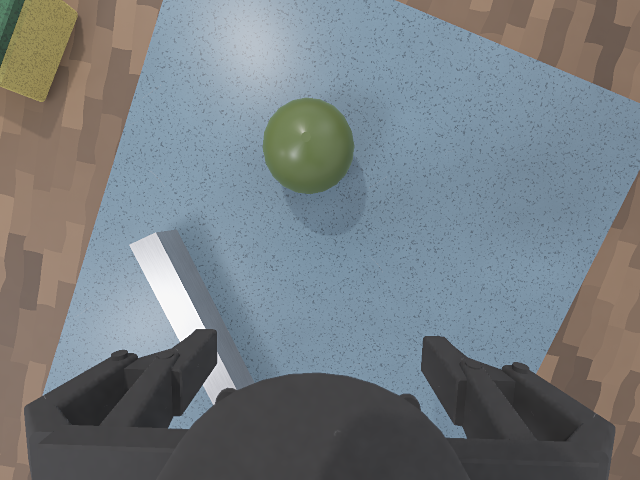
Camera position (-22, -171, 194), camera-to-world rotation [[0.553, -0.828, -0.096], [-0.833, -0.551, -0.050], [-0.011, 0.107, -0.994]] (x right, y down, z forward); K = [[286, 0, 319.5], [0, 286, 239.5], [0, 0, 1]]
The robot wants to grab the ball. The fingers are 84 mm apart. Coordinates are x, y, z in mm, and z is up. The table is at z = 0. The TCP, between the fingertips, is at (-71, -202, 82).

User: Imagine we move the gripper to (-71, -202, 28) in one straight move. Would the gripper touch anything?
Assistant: No
